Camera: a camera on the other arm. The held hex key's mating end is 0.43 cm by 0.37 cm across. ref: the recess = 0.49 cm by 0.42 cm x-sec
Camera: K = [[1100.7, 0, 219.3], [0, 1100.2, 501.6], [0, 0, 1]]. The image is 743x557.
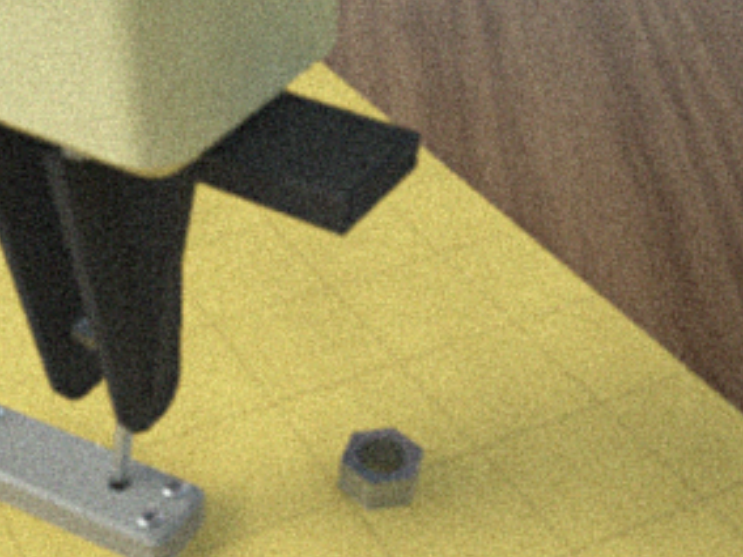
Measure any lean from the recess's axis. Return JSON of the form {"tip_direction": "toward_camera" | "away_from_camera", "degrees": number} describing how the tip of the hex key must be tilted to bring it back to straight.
{"tip_direction": "toward_camera", "degrees": 7}

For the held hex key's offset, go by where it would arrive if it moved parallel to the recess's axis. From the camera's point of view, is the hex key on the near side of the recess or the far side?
The far side.

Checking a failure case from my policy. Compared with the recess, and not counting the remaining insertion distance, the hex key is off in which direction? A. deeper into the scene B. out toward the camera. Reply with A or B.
A

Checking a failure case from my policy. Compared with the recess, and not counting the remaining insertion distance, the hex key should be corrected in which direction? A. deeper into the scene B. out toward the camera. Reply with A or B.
B

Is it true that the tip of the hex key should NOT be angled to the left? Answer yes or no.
yes

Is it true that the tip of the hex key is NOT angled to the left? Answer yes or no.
no
